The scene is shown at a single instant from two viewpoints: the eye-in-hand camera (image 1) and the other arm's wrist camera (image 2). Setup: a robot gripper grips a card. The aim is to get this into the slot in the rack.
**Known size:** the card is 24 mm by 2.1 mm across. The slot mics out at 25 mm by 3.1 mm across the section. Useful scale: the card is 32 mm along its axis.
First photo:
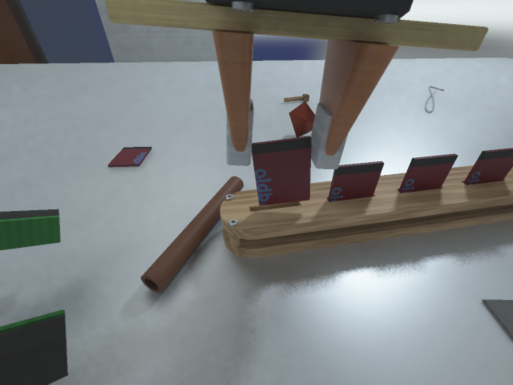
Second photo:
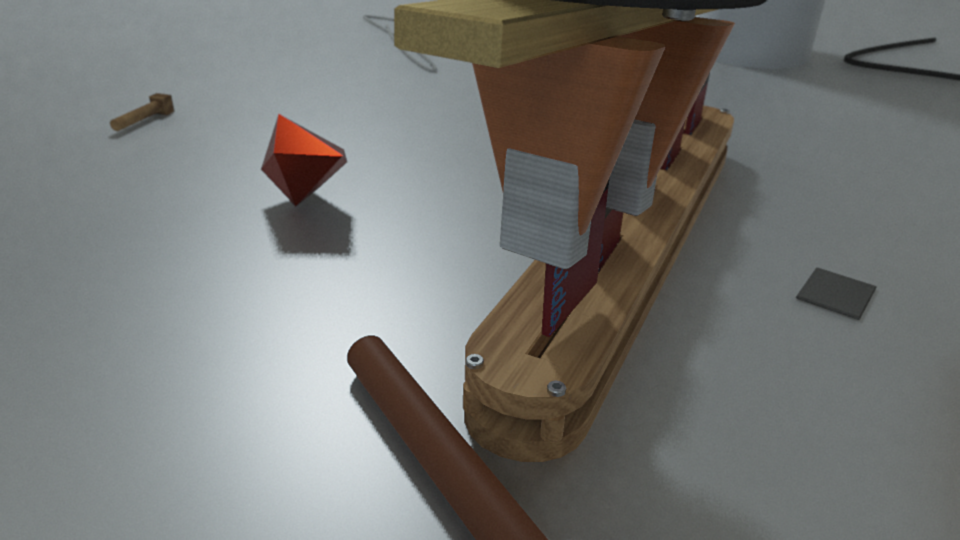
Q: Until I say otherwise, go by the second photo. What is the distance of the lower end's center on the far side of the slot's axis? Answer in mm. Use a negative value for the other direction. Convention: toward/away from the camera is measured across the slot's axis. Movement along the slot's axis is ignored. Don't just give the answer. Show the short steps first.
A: The second photo: lower end at [570, 308], slot at [553, 326]
The first photo: lower end at [284, 201], slot at [275, 205]
Let g be the gap along the axis, d the offset away from the second photo's camera, and s the offset to the right in the second photo
s ≈ 3.5 mm
In the second photo it looks 4.9 mm out along the axis: 0.82 g + 0.58 d - 0.01 s = 4.9
In the first photo it looks 4.3 mm across the axis (right is positive): 0.84 d + 0.53 s = 4.3
Solving: g = 4.0 mm, d = 2.9 mm
So: 2.9
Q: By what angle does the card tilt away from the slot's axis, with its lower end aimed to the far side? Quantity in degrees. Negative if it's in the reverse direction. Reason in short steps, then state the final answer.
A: If it were straight, the card would be seen about 56° from end-on
It's seen about 50° from end-on
Its top leans 56 - 50 = 6° to the near side, so its lower end points to the far side
So: 6
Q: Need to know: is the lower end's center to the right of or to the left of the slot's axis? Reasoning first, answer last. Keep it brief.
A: Lower end at [570, 308], slot at [553, 326]
Gap along the axis ≈ 4.0 mm
Pushed straight in, it lands at [568, 321]
Its miss has a component of 14.6 px right
Scale that way ≈ 4.19 px/mm
Offset = 14.6 / 4.19 = 3.5 mm
So: Right
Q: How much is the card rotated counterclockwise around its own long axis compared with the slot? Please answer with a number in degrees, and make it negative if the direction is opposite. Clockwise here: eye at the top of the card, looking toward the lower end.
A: -8
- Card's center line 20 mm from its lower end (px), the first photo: [282, 166]
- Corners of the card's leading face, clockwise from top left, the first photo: [259, 203], [308, 197], [309, 200], [259, 206]
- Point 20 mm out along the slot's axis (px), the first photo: [276, 171]
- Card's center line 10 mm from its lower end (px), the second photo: [573, 275]
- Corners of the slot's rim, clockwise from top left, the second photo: [565, 299], [577, 302], [540, 357], [527, 353]
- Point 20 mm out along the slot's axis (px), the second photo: [560, 254]
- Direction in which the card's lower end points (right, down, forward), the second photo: [0.01, 0.79, 0.61]
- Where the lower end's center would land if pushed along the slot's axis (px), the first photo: [283, 208]
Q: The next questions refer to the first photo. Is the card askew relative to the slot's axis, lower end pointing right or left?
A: Right
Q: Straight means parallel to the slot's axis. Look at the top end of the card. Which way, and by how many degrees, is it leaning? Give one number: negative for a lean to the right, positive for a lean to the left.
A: +6°
